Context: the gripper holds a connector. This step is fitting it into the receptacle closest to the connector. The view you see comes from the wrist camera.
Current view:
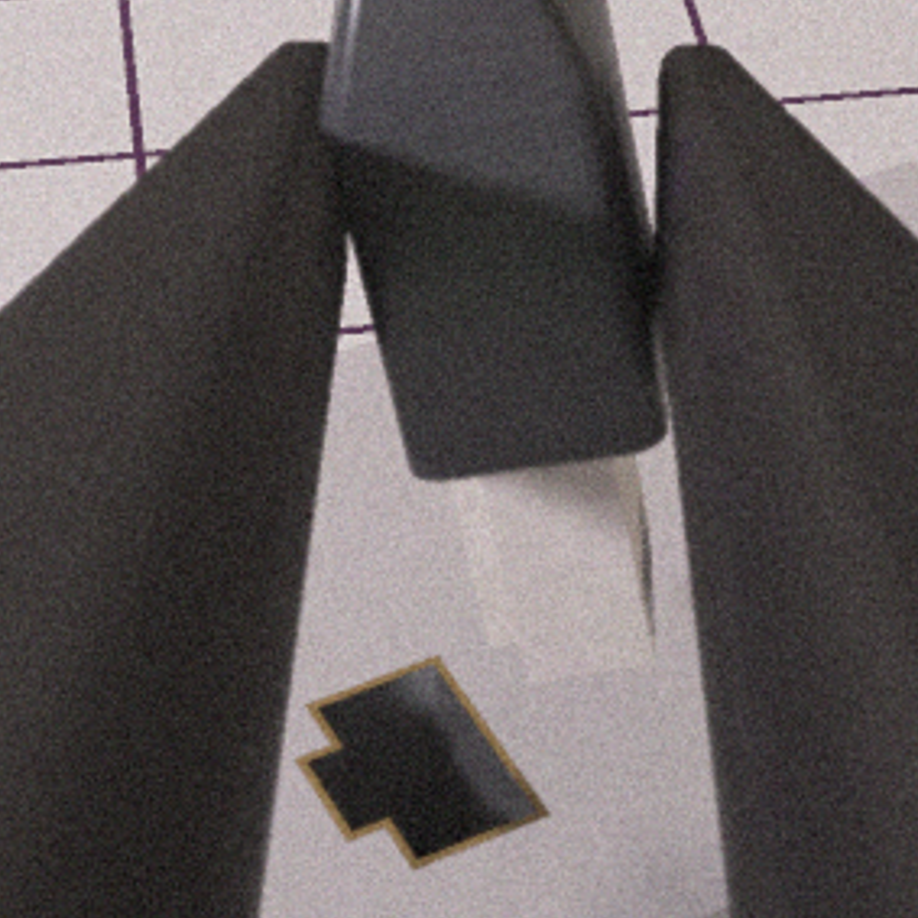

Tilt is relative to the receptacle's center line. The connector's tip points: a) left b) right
b

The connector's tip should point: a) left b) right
a

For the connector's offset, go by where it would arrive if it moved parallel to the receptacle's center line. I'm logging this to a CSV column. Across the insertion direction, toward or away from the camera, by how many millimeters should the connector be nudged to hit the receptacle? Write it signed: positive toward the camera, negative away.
3.1

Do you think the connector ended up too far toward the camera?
No

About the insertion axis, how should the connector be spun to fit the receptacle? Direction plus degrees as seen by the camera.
CCW 28°

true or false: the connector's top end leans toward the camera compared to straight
false

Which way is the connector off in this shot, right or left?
It's off to the right.
